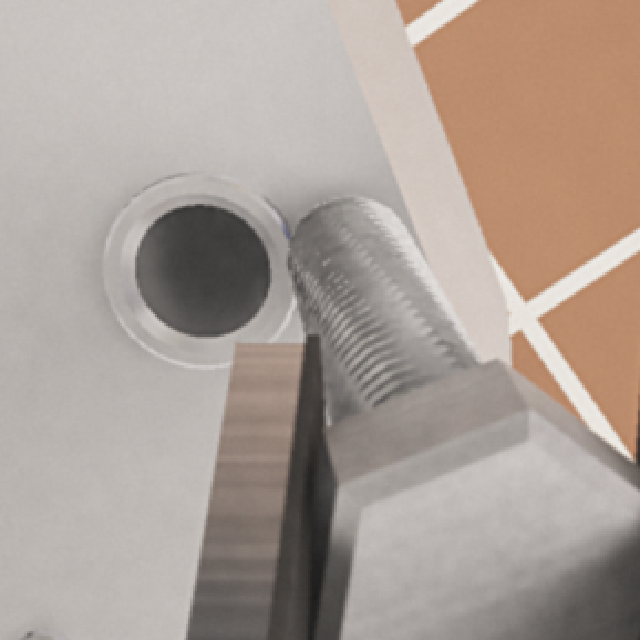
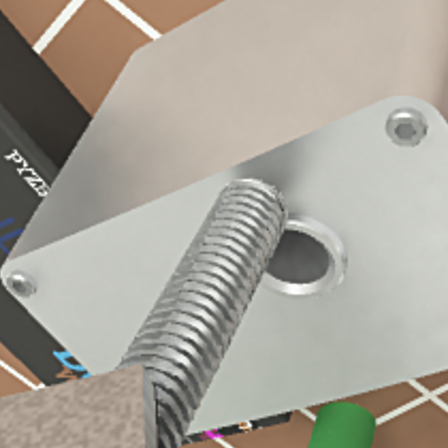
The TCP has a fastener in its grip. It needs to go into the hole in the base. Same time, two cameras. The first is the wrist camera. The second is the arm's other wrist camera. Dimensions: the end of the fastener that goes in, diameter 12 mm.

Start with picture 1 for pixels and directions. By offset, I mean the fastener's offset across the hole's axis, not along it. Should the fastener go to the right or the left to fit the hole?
It should go to the left.
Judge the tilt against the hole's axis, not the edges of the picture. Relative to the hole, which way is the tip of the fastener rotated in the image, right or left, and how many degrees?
Left, 10 degrees
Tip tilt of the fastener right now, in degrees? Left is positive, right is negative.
+10°
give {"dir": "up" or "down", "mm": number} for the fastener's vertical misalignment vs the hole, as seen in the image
{"dir": "up", "mm": 2.2}
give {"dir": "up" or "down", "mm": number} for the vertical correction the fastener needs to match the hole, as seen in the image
{"dir": "down", "mm": 2.2}
